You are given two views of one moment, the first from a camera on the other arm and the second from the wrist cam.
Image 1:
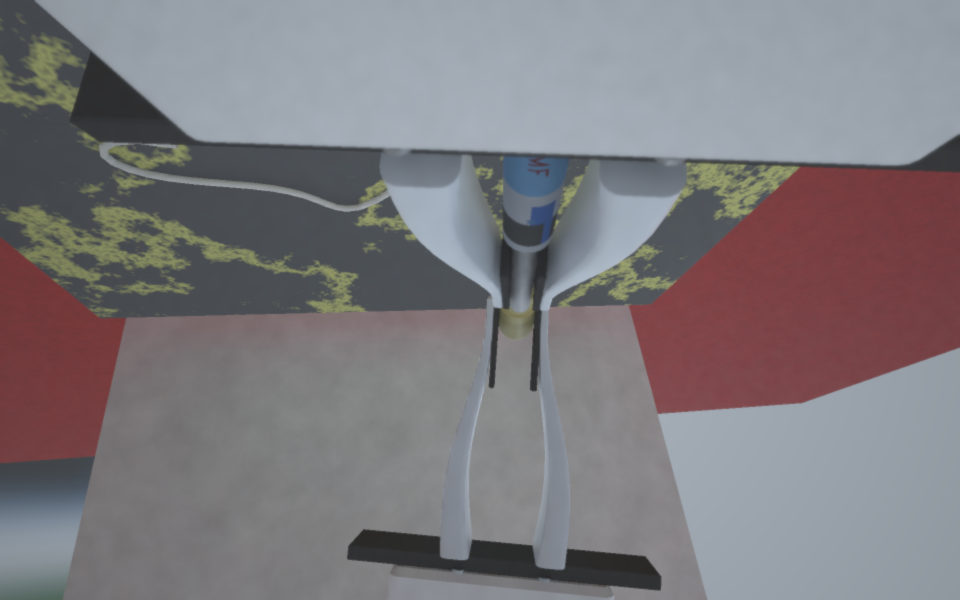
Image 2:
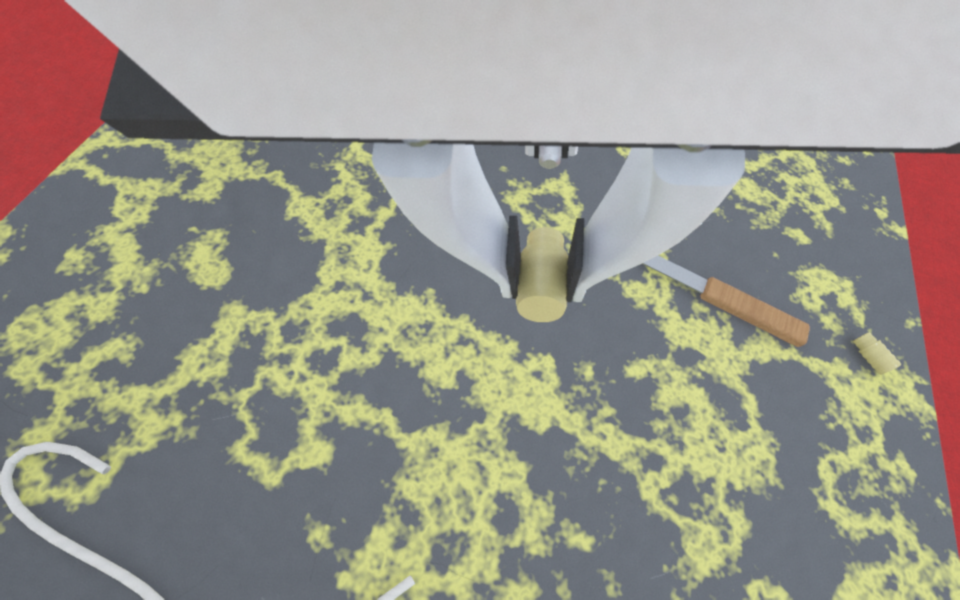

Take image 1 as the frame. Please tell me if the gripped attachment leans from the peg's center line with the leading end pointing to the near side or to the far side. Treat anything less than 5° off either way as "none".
far side

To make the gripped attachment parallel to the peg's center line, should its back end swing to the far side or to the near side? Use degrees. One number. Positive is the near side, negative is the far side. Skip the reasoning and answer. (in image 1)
-10.0

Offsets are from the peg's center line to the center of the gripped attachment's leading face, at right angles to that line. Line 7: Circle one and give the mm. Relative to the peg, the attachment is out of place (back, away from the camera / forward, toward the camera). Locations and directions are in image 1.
Back, away from the camera, 14.0 mm

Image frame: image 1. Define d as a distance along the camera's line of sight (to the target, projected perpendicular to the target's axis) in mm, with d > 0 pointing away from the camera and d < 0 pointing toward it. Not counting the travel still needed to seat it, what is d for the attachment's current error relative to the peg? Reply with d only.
14.0
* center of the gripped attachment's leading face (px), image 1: (519, 291)
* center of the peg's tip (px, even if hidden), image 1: (519, 303)
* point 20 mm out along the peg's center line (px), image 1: (517, 321)
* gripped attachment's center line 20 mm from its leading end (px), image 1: (516, 314)
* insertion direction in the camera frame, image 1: [-0.04, -0.36, -0.93]
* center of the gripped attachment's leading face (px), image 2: (545, 239)
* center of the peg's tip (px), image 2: (549, 164)
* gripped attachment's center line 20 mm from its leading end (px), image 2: (542, 283)
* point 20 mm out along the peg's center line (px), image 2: (546, 211)
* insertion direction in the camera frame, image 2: [0.10, -0.90, 0.41]
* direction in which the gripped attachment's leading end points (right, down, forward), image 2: [0.13, -0.82, 0.56]
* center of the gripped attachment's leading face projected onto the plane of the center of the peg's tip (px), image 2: (548, 189)
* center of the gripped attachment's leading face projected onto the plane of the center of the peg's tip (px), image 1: (521, 269)
